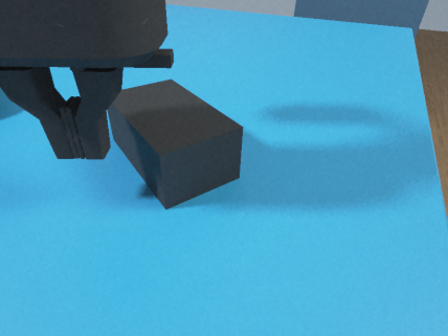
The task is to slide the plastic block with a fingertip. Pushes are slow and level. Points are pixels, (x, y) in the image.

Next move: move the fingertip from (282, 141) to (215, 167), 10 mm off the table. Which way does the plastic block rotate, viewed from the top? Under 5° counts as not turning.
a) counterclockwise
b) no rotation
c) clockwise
c
